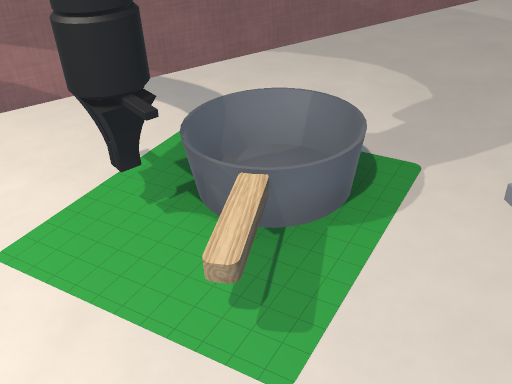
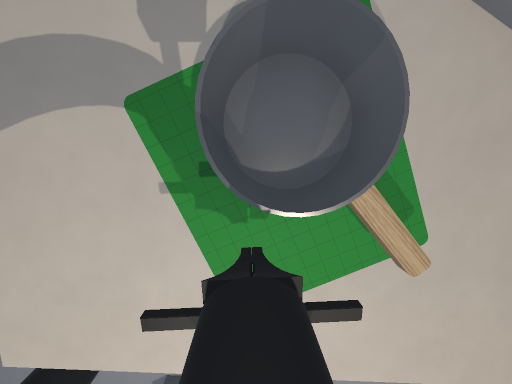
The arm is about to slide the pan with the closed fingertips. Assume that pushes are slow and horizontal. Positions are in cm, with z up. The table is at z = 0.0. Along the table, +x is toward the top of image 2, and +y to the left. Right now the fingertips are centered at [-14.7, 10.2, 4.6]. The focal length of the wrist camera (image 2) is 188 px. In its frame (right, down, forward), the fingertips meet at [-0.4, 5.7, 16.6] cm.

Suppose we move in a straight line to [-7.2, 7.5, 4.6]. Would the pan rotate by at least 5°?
No.
